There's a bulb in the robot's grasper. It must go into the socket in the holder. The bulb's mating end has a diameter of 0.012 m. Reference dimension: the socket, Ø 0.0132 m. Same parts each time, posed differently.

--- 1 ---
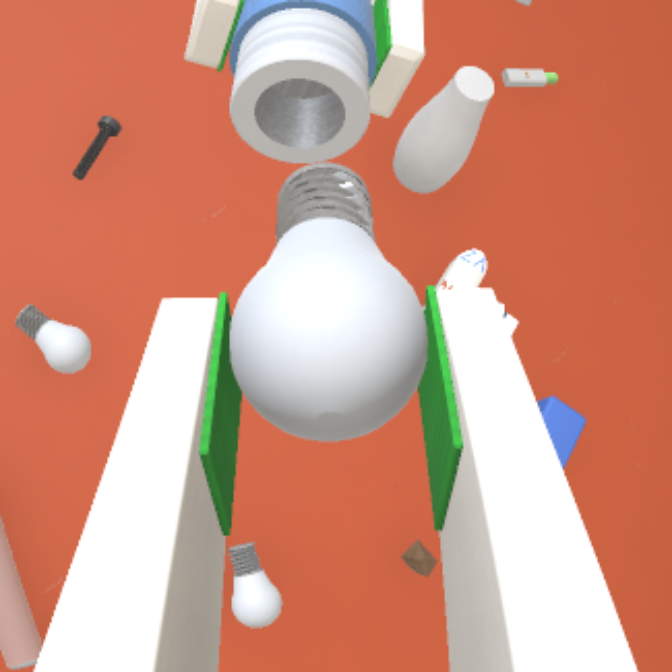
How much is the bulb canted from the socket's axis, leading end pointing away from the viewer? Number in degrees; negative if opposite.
11
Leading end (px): (323, 198)
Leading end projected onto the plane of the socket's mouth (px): (325, 113)
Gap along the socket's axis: 17.0 mm

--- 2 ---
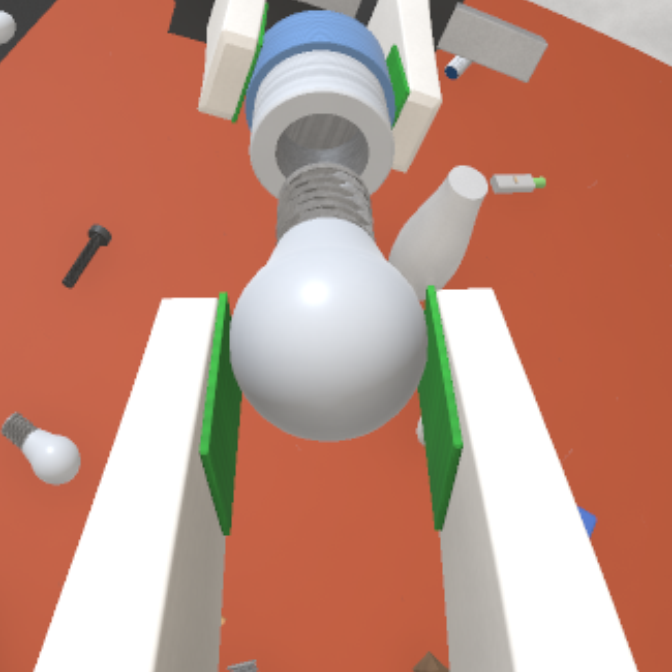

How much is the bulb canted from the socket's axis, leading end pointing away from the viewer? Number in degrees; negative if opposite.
0
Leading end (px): (323, 198)
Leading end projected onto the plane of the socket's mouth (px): (322, 154)
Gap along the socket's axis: 10.8 mm
